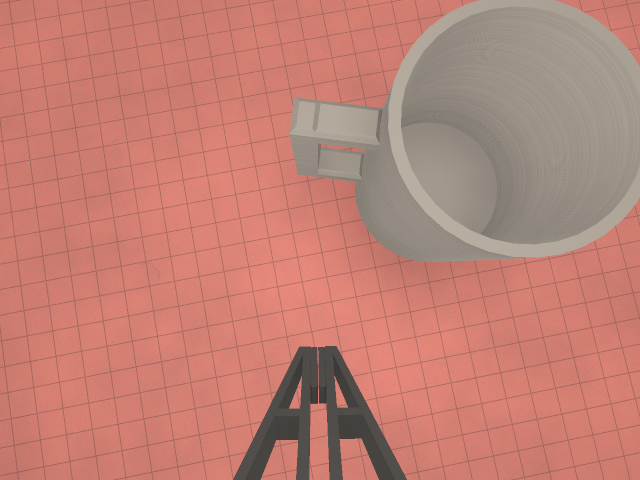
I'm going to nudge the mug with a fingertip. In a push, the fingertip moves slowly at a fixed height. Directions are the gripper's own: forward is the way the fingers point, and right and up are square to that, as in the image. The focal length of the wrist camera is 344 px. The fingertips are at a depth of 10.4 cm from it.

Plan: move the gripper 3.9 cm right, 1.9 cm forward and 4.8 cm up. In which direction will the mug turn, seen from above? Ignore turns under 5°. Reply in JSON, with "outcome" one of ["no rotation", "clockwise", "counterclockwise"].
{"outcome": "no rotation"}

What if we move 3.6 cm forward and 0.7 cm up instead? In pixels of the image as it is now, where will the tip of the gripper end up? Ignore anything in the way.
(317, 284)

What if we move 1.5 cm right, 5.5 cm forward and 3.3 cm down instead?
(349, 342)

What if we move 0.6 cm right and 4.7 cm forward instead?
(331, 288)

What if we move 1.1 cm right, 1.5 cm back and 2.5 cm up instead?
(364, 301)

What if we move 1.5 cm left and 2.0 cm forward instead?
(276, 320)
